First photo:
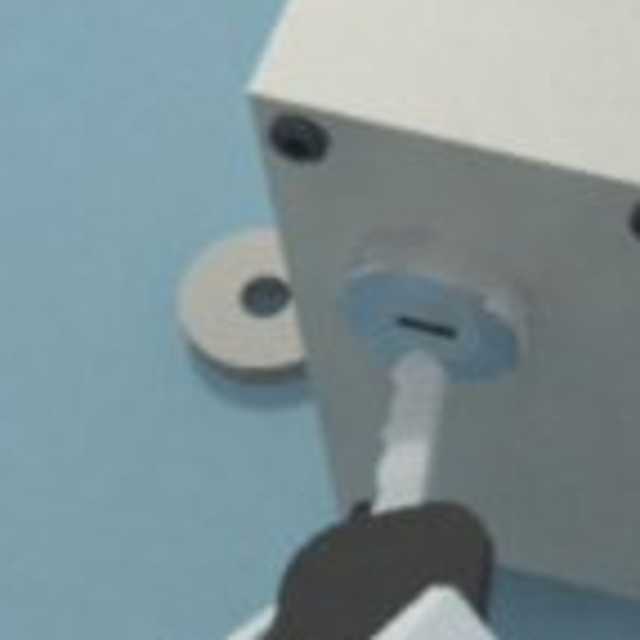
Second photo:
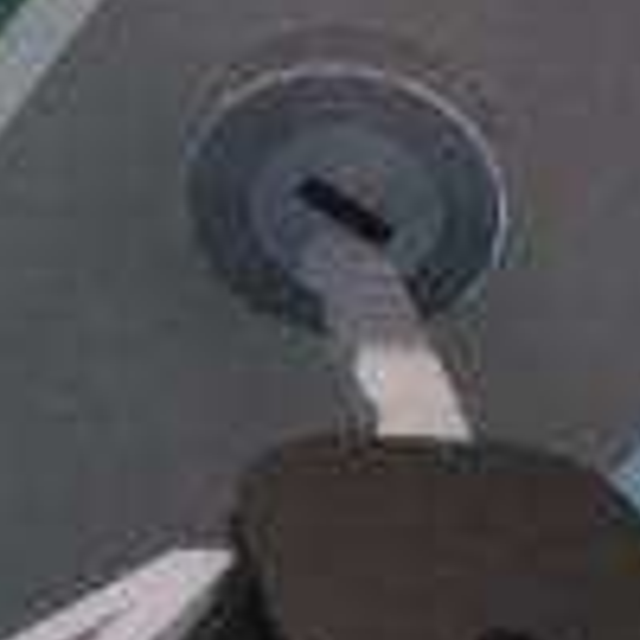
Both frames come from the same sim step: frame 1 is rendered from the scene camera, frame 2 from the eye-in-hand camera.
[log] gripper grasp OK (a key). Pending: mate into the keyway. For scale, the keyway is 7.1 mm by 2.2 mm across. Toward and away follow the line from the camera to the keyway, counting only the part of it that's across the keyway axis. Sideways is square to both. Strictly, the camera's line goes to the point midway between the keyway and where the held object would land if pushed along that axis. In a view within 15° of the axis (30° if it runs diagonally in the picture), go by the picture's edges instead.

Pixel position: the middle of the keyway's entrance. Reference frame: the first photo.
[426, 327]

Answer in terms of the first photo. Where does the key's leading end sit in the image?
[418, 355]

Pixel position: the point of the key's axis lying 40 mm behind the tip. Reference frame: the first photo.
[377, 635]

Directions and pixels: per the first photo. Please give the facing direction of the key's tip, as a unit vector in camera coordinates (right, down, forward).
[0.00, -0.77, 0.63]

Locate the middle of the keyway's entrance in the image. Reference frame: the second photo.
[345, 211]

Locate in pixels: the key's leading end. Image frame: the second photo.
[331, 247]

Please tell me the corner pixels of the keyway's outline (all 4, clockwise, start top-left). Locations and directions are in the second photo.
[311, 171], [398, 228], [379, 249], [292, 193]

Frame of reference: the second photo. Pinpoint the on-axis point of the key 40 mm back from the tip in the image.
[491, 634]

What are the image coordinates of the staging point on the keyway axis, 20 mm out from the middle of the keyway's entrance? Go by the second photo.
[326, 375]

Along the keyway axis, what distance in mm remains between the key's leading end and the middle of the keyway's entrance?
3 mm

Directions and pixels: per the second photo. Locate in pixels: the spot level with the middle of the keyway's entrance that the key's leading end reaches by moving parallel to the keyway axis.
[334, 223]

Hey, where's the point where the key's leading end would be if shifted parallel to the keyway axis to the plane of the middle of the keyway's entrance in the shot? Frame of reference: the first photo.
[427, 333]

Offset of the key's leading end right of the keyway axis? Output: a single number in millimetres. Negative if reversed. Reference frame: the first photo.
0

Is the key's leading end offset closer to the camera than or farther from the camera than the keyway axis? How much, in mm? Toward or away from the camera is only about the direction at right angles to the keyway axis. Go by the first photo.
Farther, 1 mm

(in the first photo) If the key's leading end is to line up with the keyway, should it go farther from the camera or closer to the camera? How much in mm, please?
Closer, 1 mm

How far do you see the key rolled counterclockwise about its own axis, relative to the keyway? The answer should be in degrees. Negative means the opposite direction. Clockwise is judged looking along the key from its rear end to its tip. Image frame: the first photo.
22

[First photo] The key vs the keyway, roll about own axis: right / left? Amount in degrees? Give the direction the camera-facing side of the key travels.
Left, 22 degrees

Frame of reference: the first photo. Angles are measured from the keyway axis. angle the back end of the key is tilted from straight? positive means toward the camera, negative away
+12°

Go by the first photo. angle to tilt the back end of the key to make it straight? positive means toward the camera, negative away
-12°

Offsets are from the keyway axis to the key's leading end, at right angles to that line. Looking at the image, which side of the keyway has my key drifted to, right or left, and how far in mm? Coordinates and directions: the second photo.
Left, 1 mm

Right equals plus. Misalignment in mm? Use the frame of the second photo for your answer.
-1 mm

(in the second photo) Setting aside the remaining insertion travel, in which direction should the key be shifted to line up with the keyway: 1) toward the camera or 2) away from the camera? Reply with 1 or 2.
1

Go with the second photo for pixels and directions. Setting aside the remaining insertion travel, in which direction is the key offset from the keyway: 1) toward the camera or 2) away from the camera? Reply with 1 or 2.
2
